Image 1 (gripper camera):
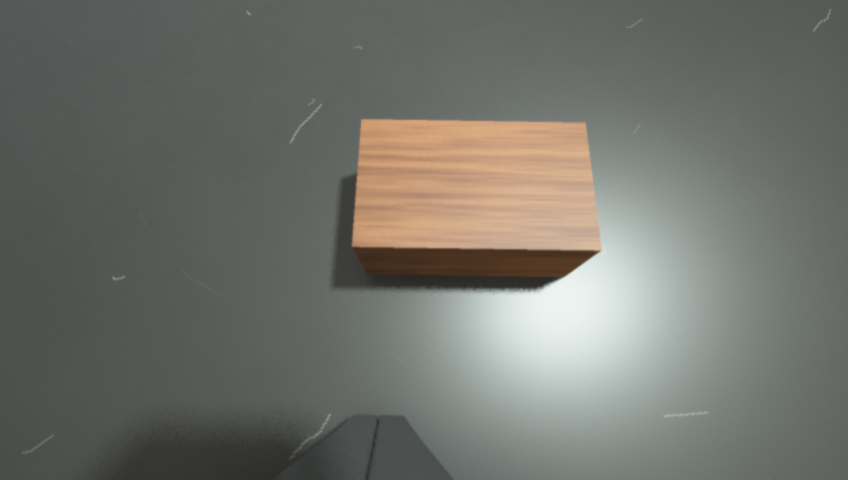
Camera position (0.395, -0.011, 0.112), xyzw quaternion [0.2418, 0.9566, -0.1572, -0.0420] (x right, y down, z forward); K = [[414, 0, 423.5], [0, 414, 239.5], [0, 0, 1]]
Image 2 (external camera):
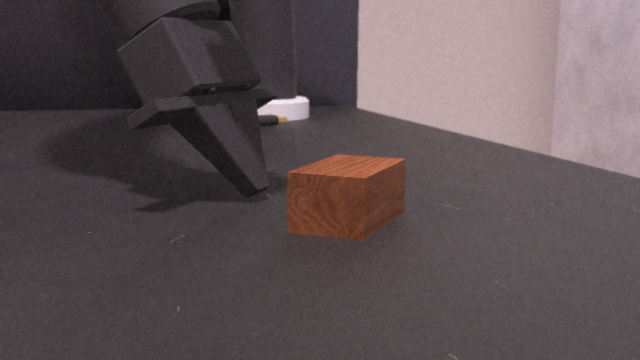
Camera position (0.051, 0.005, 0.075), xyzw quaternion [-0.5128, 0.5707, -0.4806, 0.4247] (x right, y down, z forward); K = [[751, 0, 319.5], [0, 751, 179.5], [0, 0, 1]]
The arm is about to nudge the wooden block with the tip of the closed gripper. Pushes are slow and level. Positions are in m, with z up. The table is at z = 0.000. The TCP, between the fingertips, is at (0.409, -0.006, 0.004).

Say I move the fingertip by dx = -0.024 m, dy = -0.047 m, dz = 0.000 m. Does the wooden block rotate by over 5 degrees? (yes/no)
yes

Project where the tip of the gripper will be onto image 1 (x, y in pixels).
(381, 222)
